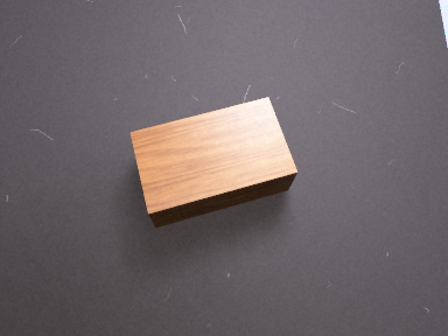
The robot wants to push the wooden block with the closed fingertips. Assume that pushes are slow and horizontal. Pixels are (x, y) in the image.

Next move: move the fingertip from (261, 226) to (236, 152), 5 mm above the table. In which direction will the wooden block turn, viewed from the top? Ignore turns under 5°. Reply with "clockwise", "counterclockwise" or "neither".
counterclockwise

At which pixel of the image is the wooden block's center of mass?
(212, 162)
